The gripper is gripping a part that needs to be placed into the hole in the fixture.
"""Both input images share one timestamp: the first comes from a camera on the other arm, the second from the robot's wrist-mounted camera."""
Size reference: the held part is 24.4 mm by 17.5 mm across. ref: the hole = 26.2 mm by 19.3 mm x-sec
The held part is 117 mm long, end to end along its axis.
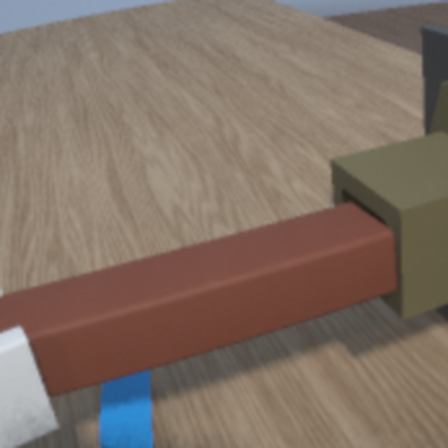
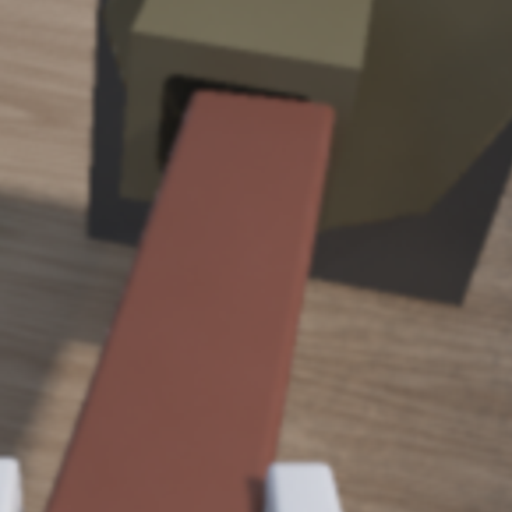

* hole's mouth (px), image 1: [365, 236]
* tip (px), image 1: [373, 244]
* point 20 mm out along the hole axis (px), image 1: [296, 256]
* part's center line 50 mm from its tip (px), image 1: [188, 299]
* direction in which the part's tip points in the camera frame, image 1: [0.90, -0.23, 0.36]
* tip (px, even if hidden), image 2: [258, 144]
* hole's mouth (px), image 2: [232, 137]
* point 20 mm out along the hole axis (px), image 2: [213, 198]
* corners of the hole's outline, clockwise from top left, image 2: [163, 71], [317, 97], [296, 198], [153, 173]
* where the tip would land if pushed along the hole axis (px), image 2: [258, 143]
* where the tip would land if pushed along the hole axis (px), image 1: [373, 244]
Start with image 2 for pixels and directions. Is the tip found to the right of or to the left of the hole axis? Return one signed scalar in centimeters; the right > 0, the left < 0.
0.5
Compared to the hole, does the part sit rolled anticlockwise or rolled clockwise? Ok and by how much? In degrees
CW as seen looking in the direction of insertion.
anticlockwise, 4 deg
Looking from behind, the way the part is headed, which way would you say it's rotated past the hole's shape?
Counterclockwise.
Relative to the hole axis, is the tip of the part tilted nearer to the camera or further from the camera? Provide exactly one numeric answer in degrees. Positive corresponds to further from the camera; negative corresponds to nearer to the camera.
0
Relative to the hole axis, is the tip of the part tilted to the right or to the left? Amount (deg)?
0 deg
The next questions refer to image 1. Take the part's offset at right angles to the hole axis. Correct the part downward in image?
No
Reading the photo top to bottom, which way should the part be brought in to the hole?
Toward the top
